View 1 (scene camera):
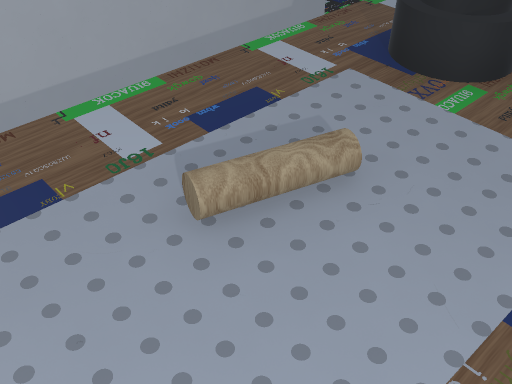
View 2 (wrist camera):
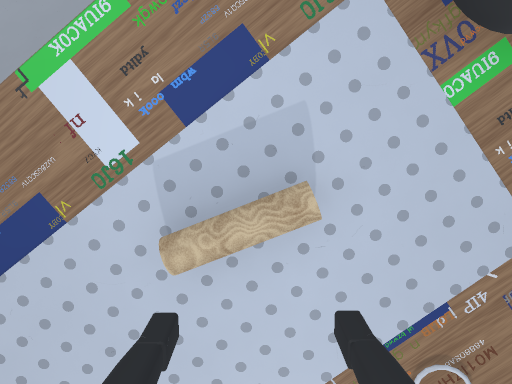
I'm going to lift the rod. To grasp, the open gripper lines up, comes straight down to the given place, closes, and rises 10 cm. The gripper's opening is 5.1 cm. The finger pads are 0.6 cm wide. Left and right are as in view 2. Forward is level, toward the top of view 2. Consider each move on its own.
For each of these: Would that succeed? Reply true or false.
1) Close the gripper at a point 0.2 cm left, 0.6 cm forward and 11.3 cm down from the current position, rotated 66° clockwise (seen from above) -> true
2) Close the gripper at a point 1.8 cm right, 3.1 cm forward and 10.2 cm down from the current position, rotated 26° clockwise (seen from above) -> false
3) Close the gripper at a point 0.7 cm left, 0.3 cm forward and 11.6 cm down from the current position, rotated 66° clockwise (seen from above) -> true
